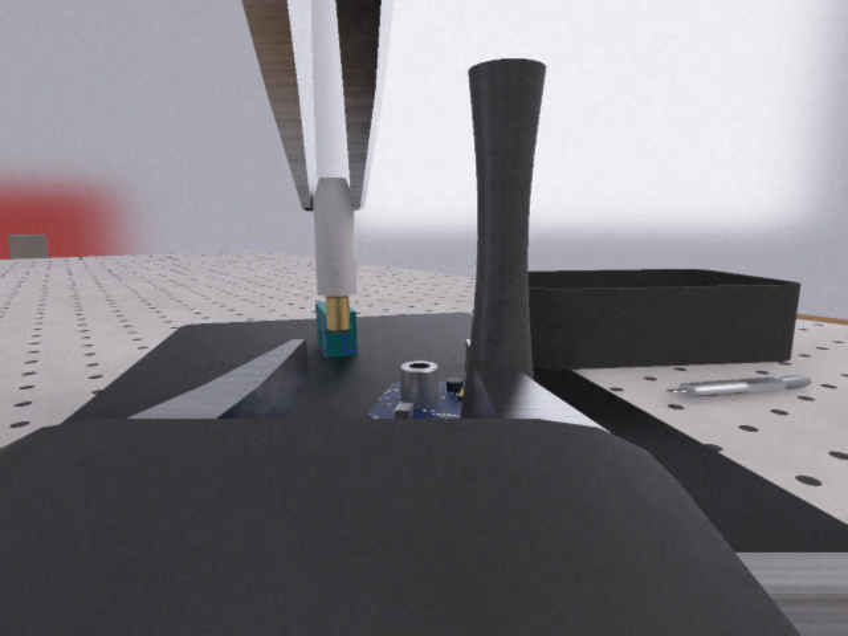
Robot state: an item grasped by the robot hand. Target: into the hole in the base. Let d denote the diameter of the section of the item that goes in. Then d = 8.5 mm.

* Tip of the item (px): (338, 331)
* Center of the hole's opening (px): (419, 365)
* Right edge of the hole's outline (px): (430, 365)
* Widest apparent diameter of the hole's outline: 22 px
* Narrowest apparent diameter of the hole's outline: 6 px
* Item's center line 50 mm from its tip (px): (333, 190)
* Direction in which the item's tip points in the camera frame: [0.01, 0.98, 0.19]
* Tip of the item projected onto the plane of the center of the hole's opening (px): (340, 373)
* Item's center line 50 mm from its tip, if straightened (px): (333, 190)

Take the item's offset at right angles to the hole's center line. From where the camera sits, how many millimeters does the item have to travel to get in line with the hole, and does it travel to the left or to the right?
30.3 mm, to the right

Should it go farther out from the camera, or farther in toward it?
Farther out from the camera, 7.5 mm.

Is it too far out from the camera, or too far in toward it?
Too far in toward the camera, 7.5 mm.
